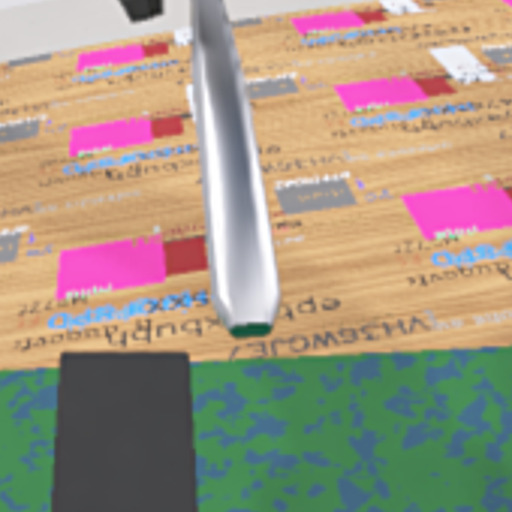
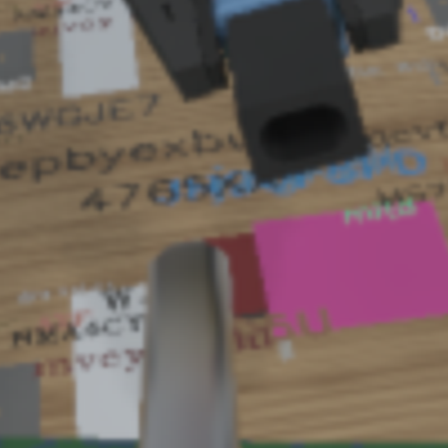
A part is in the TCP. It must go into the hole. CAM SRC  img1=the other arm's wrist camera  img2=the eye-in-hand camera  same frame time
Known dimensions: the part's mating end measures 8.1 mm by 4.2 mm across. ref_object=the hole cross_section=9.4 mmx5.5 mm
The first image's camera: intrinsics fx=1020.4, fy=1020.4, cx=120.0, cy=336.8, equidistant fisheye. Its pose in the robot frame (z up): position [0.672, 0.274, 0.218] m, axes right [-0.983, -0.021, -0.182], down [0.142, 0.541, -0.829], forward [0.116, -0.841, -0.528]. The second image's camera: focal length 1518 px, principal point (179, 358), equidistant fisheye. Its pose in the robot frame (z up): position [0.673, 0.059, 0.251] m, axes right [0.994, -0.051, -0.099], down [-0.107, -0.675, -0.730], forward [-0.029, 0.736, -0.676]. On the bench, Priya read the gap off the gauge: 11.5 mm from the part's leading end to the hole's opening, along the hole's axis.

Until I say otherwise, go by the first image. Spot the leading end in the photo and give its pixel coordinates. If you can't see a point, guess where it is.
(250, 330)
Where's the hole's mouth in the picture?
(124, 380)
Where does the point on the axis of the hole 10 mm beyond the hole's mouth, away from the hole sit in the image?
(124, 310)
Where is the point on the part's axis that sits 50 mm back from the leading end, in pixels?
(218, 80)
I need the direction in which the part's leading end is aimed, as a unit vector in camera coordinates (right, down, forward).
[0.00, 0.74, -0.67]
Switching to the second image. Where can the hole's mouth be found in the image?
(303, 133)
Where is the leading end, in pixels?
(187, 252)
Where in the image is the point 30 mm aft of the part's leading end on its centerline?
(188, 399)
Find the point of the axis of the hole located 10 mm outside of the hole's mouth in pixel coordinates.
(311, 168)
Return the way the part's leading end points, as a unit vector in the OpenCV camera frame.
[0.00, -0.46, 0.89]
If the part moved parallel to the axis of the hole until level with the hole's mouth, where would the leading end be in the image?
(187, 207)
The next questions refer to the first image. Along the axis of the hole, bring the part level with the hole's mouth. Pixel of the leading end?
(259, 410)
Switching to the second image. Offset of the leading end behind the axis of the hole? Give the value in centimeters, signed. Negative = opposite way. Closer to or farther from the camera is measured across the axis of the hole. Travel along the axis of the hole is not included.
0.71
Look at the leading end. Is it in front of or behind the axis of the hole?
Behind
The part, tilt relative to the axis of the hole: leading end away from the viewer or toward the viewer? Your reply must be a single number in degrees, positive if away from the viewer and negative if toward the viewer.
1
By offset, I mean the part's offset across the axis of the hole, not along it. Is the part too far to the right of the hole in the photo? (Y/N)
N
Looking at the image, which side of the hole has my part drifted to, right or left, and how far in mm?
Left, 13.1 mm
